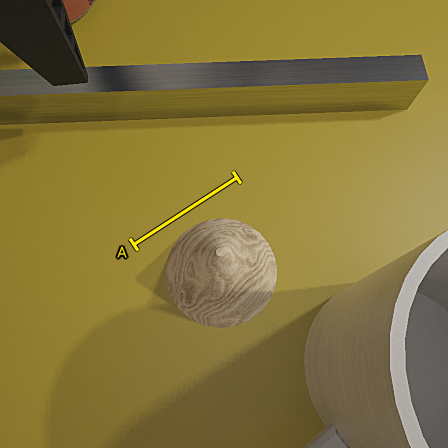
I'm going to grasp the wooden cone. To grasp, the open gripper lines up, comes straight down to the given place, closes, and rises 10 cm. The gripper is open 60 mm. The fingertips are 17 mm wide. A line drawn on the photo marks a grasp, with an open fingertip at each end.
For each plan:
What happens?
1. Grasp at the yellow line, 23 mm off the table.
The fingers miss it, and close on air.
